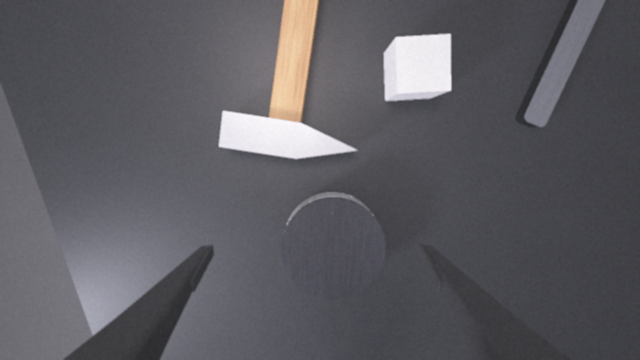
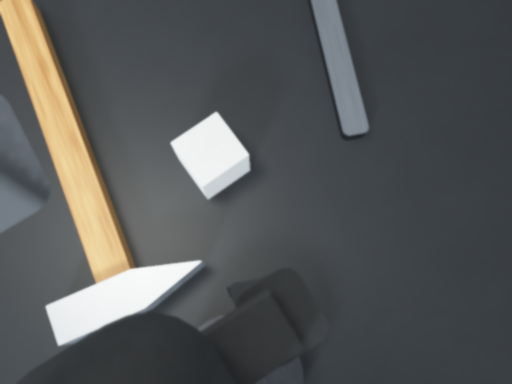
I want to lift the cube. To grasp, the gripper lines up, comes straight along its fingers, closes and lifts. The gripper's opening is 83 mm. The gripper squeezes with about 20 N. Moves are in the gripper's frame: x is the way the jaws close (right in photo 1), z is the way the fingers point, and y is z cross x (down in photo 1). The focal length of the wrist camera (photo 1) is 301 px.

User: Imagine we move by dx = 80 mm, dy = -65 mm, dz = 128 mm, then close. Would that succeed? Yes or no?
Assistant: No

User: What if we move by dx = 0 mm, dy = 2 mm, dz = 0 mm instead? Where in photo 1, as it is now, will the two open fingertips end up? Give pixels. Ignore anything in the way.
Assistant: [214, 252] and [418, 252]

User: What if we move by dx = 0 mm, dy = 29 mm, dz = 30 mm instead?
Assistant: [238, 262] and [394, 261]
